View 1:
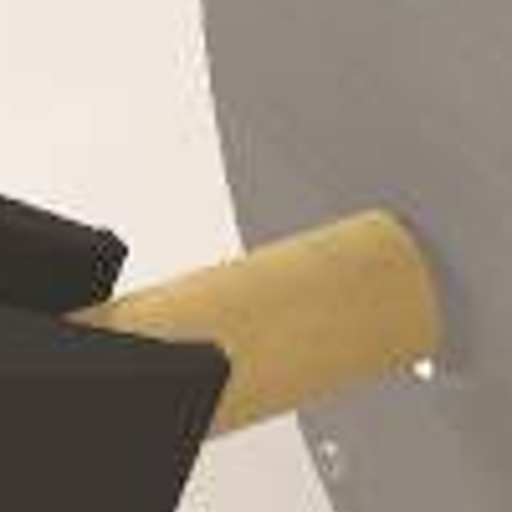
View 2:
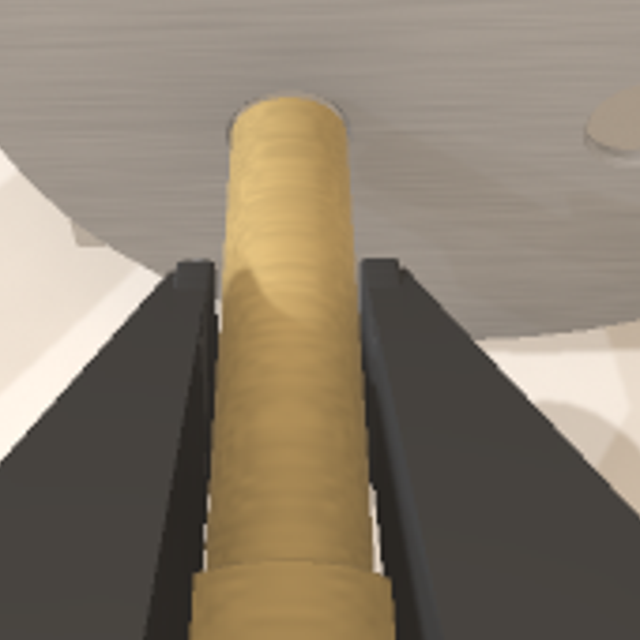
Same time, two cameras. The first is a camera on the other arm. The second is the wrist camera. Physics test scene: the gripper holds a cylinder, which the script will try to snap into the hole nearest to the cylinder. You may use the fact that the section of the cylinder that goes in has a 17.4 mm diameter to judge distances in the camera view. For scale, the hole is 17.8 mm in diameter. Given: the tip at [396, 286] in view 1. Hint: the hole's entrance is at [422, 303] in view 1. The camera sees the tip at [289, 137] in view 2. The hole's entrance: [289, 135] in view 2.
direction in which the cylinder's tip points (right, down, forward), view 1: [0.89, -0.27, 0.36]
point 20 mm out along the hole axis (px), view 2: [291, 244]
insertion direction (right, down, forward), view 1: [0.89, -0.27, 0.37]

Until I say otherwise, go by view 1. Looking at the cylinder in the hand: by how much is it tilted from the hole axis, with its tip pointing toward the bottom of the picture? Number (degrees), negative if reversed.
0
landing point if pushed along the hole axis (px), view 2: [288, 119]

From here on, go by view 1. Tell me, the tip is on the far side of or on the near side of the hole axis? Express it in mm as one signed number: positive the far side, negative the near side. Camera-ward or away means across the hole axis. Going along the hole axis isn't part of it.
-3
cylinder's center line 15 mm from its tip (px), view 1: [276, 329]
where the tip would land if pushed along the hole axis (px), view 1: [423, 276]
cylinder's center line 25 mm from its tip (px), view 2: [289, 284]
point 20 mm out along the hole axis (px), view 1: [265, 361]

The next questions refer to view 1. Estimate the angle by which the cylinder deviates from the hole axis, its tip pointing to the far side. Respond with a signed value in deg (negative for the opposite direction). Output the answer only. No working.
-1

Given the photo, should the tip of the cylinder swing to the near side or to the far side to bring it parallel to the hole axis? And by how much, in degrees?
1° to the far side
